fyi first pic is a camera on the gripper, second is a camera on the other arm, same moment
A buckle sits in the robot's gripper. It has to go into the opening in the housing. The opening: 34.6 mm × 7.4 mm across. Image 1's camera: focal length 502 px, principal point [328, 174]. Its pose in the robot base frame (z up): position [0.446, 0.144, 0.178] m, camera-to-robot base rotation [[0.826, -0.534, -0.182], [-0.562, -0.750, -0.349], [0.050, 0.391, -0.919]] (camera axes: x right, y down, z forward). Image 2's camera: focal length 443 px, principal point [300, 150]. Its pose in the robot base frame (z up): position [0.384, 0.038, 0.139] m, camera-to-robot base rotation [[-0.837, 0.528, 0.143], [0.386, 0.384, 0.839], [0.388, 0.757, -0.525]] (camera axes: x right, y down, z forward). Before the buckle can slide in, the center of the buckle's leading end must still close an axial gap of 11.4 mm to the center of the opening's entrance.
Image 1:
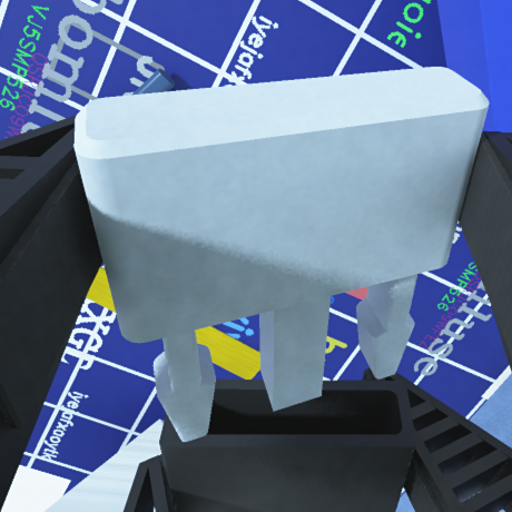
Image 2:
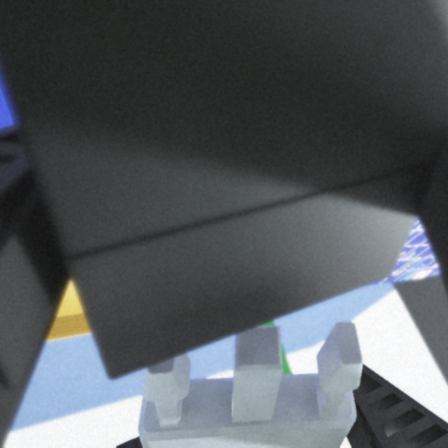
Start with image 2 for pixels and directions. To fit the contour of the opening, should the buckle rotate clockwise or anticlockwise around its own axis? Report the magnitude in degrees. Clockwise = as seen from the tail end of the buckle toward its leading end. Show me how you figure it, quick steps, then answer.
Across its leading end, its midline runs from [150, 350] to [359, 341]
Matched to the opening, that would run from [151, 387] to [347, 310]
So it's rolled about 20° anticlockwise
So: 20° clockwise

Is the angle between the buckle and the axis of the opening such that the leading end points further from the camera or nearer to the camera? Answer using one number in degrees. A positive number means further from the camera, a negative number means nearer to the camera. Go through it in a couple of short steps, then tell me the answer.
Leading end at [258, 345]
30 mm back along its center line: [248, 420]
If it were straight, that would be at [248, 420]
The difference has a component of 0.2 px further from the camera
At about 5.89 px/mm, that's 0.2 / 5.89 = 0.0 mm
Its tail end leans asin(0.0 / 30) = 0° that way
So: 0

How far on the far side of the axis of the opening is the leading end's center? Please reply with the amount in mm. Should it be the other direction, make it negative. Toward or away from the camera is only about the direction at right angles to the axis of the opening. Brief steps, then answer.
Image 2: leading end at [258, 345], opening at [254, 285]
Image 1: leading end at [290, 384], opening at [290, 411]
Let g be the gap along the axis, d the offset away from image 2's camera, and s the offset to the right in image 2
s ≈ 1.6 mm
In image 2 it looks 8.3 mm out along the axis: 0.54 g - 0.84 d + 0.02 s = 8.3
In image 1 it looks 3.3 mm out along the axis: 0.51 g + 0.76 d - 0.4 s = 3.3
Solving: g = 11.4 mm, d = -2.5 mm
So: -2.5

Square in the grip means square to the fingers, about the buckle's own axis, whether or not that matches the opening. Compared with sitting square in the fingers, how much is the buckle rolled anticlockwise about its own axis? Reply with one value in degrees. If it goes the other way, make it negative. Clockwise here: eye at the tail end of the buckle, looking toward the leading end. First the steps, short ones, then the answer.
Across its leading end, its midline runs from [150, 350] to [359, 341]
Square in the fingers, that would run from [151, 387] to [347, 310]
So it's rolled about 20° anticlockwise
So: +20

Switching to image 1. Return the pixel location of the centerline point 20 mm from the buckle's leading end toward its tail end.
[293, 282]

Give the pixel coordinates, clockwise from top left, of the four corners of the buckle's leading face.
[174, 397], [377, 337], [397, 373], [181, 443]

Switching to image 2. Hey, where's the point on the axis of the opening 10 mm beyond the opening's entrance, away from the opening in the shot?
[250, 323]

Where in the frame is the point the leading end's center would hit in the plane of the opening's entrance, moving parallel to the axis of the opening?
[264, 303]

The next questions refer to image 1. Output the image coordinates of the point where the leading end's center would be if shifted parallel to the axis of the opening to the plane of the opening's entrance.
[288, 429]

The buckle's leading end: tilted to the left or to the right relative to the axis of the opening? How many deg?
0°

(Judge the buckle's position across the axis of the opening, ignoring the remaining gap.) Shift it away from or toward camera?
Away
